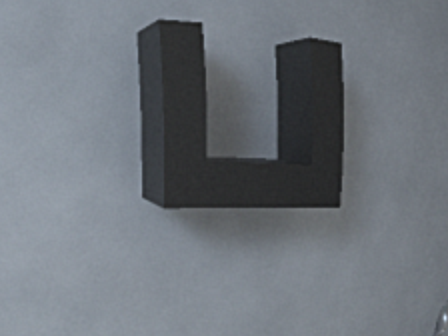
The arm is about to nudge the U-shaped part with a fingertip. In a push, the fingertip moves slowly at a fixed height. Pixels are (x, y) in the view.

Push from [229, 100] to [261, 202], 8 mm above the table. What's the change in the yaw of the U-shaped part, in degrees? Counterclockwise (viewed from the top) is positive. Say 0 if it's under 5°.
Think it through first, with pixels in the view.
In the view, it goes mostly down.
The center of mass is at [246, 134]. Projected to the push's height, it's at [238, 134].
The push's line passes through the center of mass.
Pushing down, through the center of mass, slides it with almost no turn.
Answer: 0
